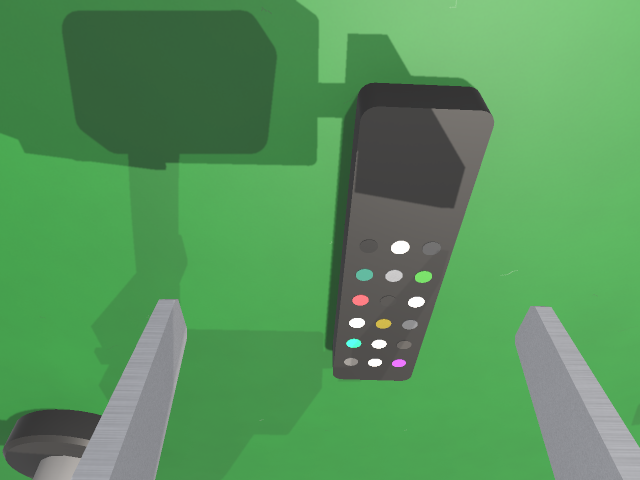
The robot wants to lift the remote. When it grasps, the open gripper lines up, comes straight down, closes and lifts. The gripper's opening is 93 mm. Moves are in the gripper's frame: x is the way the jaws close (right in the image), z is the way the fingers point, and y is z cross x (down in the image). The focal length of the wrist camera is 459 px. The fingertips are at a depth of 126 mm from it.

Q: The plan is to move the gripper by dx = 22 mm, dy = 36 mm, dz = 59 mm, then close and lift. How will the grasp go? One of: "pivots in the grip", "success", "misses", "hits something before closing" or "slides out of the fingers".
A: success

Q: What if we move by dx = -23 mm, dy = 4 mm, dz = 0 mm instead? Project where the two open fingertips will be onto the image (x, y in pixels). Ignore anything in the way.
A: (103, 321) and (437, 327)
